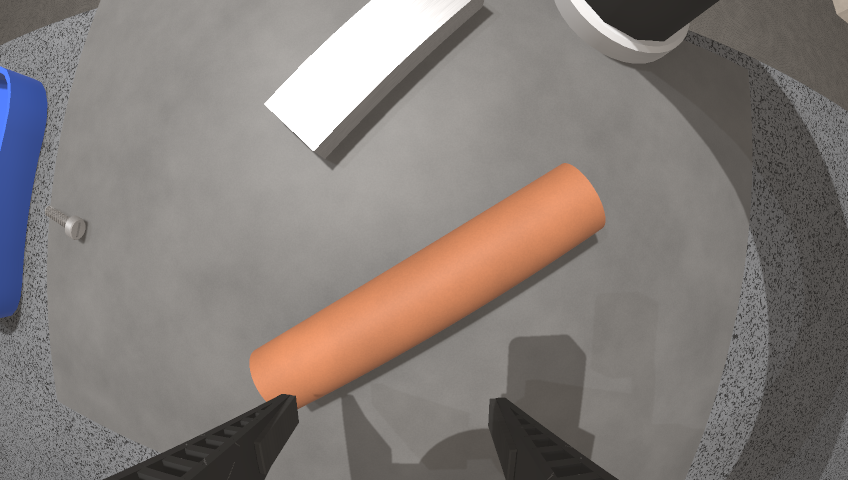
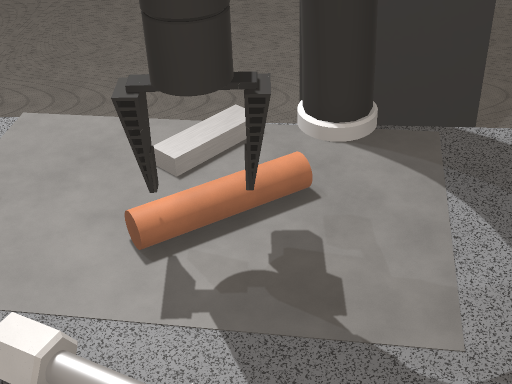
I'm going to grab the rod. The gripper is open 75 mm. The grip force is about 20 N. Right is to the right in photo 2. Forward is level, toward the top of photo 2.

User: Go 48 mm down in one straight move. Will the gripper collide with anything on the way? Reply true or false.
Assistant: true
